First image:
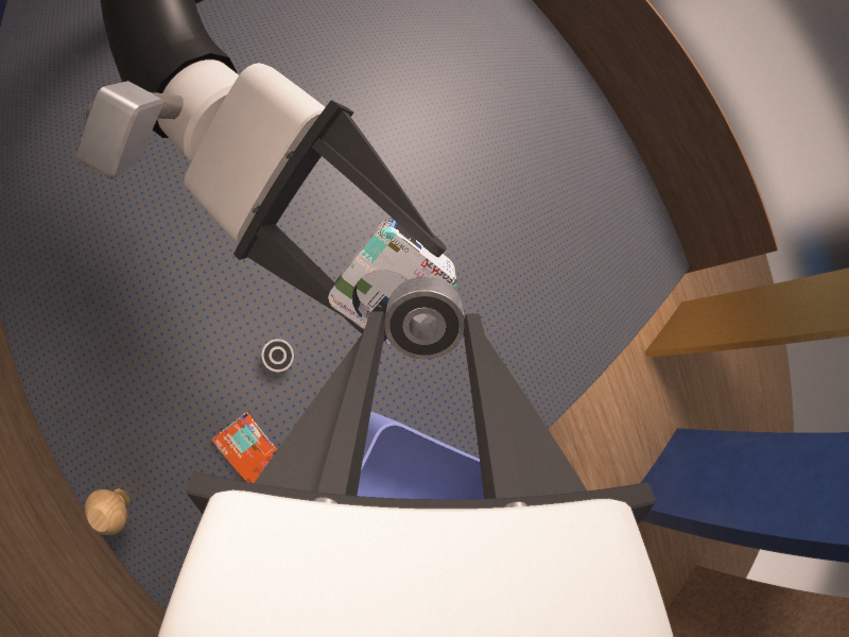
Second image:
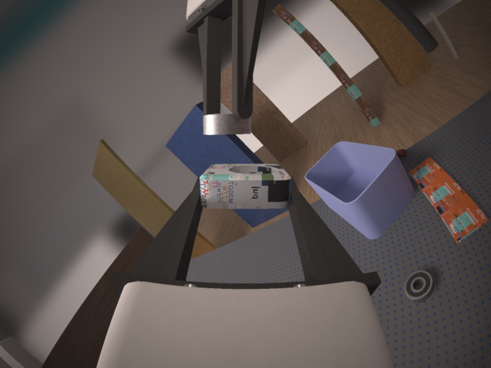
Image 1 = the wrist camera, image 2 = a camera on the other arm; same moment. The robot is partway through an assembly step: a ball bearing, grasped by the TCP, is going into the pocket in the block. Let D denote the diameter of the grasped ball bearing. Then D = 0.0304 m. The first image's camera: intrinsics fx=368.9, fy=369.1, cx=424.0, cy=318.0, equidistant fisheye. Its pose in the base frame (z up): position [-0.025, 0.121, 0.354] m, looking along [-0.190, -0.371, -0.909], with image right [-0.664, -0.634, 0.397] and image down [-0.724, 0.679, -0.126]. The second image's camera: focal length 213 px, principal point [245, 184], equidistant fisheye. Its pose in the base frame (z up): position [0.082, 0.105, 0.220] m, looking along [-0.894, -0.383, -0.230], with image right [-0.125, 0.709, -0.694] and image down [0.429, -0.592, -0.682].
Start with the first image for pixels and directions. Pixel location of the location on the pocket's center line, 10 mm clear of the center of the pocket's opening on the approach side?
[382, 312]

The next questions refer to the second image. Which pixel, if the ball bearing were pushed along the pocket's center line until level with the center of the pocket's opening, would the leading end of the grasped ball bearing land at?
[227, 166]

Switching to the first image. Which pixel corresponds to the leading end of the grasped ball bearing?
[424, 311]

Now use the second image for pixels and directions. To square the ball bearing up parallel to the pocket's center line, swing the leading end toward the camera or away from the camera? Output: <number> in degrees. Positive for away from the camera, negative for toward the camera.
0

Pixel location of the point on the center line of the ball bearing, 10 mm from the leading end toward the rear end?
[226, 118]

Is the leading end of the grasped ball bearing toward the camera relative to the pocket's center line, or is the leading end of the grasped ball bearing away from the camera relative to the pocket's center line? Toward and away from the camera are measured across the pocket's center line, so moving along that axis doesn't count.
away

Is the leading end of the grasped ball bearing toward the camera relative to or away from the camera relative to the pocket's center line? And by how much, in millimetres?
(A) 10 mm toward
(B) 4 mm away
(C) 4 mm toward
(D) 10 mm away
D

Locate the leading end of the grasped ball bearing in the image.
[227, 133]

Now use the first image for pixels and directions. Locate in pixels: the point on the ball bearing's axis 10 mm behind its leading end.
[424, 324]

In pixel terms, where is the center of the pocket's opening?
[384, 301]

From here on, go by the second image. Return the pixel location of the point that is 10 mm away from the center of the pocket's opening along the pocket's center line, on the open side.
[254, 152]

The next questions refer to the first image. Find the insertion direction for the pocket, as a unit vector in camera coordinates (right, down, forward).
[0.01, -0.50, 0.86]

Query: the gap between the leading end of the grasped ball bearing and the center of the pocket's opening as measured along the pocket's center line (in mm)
21

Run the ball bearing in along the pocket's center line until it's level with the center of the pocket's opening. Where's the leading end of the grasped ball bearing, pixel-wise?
[425, 288]

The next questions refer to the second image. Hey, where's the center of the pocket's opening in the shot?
[254, 168]

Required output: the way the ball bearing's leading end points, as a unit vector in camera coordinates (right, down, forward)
[0.00, 0.97, 0.25]
